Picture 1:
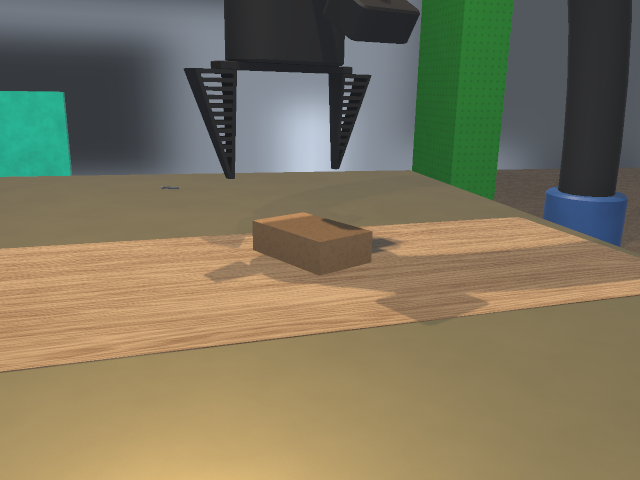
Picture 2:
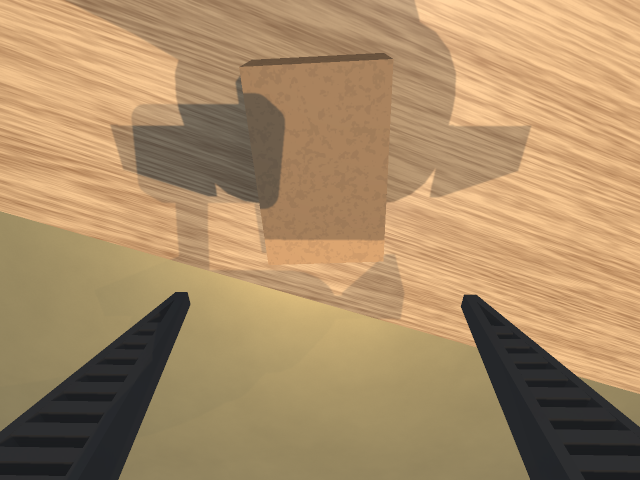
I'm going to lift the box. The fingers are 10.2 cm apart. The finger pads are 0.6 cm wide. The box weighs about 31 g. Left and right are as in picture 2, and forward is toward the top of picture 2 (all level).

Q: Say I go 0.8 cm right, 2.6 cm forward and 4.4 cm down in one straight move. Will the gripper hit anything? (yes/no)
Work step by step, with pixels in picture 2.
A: Path of the gripper's tip: (324, 299) to (343, 188)
Height above the table: 6.5 cm to 2.0 cm
Nothing is in the way.
Answer: no
